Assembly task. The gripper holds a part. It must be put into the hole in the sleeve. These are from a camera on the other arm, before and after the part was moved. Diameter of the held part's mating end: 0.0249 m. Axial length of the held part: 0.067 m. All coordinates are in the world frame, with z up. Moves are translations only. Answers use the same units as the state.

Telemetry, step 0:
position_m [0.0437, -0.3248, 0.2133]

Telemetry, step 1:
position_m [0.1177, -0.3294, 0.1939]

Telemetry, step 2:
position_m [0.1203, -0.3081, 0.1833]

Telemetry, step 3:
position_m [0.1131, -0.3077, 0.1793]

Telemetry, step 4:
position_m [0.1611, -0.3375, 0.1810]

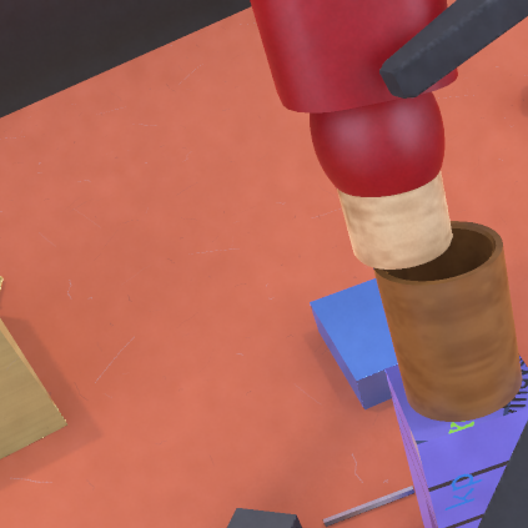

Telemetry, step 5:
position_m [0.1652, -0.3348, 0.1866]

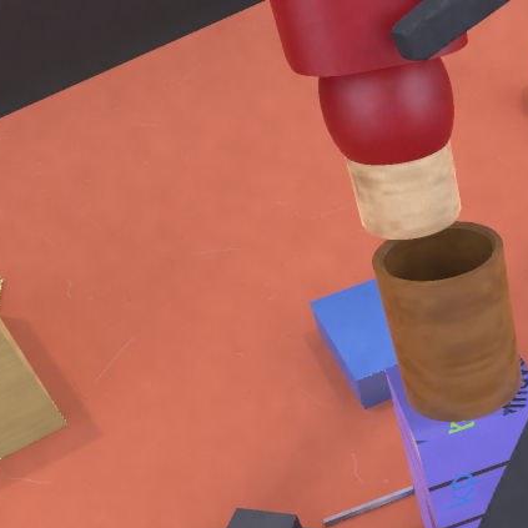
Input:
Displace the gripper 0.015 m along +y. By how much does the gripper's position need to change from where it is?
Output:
[0.0000, 0.0150, 0.0000]
